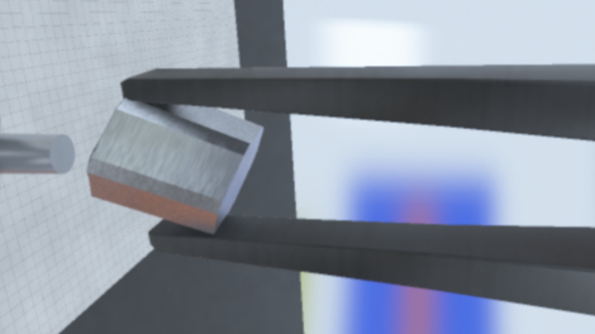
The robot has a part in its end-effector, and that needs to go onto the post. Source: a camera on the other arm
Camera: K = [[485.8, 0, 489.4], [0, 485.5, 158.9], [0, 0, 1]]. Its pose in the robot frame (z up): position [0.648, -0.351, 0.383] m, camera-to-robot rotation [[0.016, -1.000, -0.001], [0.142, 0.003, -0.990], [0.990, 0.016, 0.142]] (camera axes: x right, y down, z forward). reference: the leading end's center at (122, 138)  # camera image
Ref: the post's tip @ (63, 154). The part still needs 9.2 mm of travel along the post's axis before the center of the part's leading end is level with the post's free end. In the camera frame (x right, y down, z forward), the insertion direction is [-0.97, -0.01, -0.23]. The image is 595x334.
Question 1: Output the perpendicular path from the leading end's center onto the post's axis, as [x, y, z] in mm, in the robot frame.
[-2.9, -0.4, 0.0]

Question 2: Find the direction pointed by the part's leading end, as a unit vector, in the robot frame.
[0.36, 0.20, -0.91]

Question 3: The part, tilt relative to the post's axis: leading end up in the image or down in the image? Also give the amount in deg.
Up, 22 degrees

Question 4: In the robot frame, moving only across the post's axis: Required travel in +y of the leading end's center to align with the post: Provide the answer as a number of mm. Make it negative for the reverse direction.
0

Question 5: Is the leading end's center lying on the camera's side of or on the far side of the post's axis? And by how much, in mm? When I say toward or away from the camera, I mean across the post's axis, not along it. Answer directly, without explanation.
0 mm

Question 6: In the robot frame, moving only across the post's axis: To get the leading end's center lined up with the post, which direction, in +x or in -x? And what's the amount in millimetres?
-x, 3 mm

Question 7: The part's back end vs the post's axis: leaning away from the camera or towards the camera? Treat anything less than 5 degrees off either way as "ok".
Away

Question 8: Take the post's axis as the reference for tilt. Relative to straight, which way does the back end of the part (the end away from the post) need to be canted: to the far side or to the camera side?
Camera side

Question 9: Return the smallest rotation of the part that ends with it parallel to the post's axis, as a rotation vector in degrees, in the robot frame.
[-7, 22, 2]
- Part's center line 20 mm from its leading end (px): (239, 179)
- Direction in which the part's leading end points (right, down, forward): [-0.86, -0.38, -0.33]
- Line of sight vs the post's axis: 62 degrees
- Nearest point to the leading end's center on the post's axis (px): (123, 154)
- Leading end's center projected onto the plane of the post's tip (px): (61, 137)
